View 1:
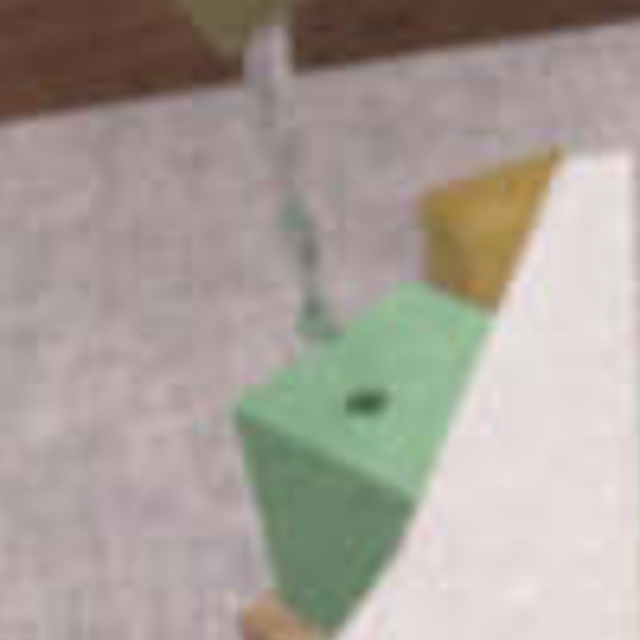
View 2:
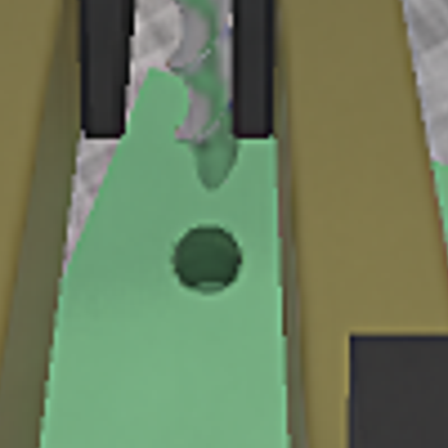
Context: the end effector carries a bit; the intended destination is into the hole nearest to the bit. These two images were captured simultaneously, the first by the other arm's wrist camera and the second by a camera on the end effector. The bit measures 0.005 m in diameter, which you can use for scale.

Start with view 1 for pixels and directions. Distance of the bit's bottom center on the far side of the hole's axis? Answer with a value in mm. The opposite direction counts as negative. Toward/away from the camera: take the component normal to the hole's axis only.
2.7
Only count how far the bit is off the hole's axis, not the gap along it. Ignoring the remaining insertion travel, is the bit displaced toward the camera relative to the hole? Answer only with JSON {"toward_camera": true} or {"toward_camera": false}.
{"toward_camera": false}
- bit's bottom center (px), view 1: (319, 338)
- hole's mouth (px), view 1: (364, 400)
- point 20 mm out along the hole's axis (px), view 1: (340, 260)
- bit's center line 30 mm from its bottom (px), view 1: (275, 111)
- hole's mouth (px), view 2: (207, 257)
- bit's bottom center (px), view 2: (209, 161)
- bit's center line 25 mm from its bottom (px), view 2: (198, 18)
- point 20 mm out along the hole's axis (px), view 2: (200, 166)
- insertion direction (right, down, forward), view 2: [0.02, 0.54, 0.84]
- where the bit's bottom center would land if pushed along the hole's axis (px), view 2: (211, 198)
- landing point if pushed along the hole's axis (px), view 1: (330, 393)
